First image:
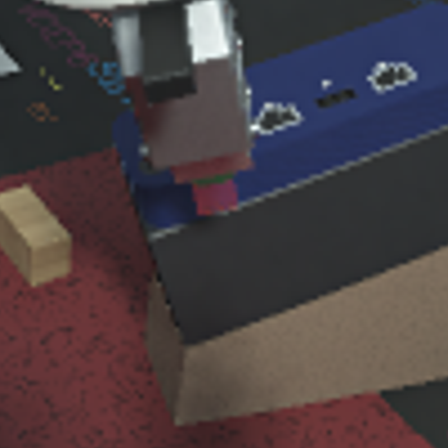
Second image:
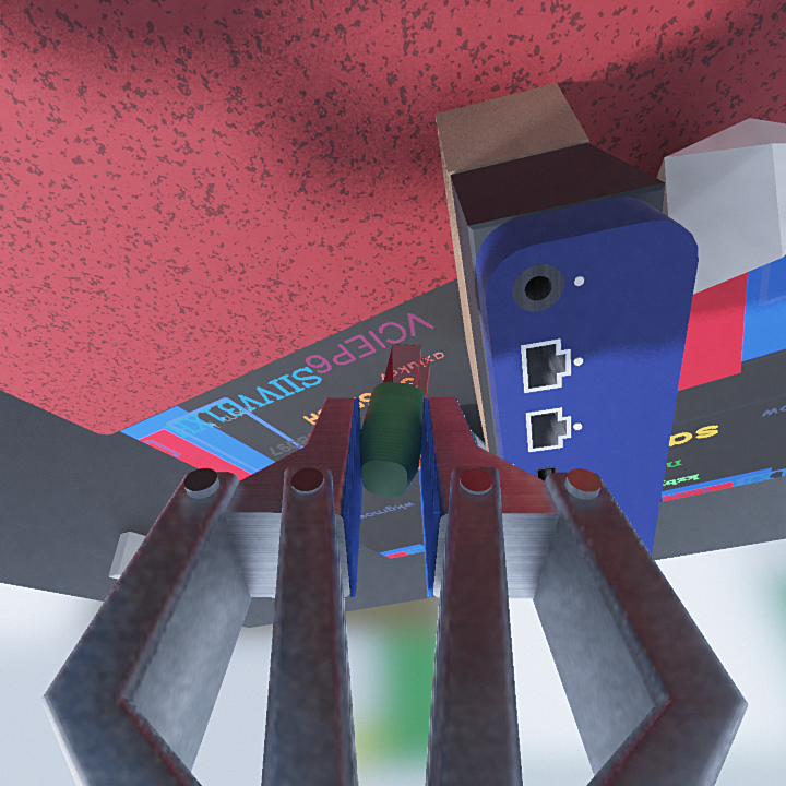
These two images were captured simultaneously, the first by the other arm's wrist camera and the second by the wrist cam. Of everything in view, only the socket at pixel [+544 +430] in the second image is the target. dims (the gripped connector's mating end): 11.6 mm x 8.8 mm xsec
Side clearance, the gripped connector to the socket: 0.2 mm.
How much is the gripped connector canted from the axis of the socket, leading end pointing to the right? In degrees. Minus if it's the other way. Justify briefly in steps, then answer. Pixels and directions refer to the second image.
Leading end at [406, 364]
30 mm back along its center line: [388, 458]
If it were straight, that would be at [406, 452]
The difference has a component of 20.1 px to the left
At about 5.27 px/mm, that's 20.1 / 5.27 = 3.8 mm
Its tail end leans asin(3.8 / 30) = 7° that way, so its leading end points to the right
Answer: 7
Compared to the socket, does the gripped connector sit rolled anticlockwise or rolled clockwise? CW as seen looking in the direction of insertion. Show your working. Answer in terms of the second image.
Across its leading end, its midline runs from [388, 363] to [425, 365]
Matched to the socket, that would run from [388, 366] to [425, 362]
So it's rolled about 13° clockwise
Answer: clockwise
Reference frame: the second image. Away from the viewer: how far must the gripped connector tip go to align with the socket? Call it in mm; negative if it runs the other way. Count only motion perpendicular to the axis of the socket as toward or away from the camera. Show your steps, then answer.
The second image: leading end at [406, 364], socket at [544, 430]
The first image: leading end at [217, 204], socket at [277, 119]
Let g be the gap along the axis, d the offset away from the second image's camera, and s the offset to the right in the second image
s ≈ -29.9 mm
In the second image it looks -24.1 mm out along the axis: 0.68 g + 0.72 d + 0.12 s = -24.1
In the first image it looks -21.9 mm across the axis (right is positive): 0.96 d - 0.28 s = -21.9
Solving: g = 3.2 mm, d = -31.5 mm
Answer: 31.5
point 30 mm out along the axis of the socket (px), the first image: [262, 44]
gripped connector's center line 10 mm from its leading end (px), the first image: [213, 182]
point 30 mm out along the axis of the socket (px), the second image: [577, 521]
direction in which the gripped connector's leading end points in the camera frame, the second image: [0.15, -0.64, 0.76]
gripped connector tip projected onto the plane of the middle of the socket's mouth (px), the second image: [406, 357]
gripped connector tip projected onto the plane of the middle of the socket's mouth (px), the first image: [219, 212]
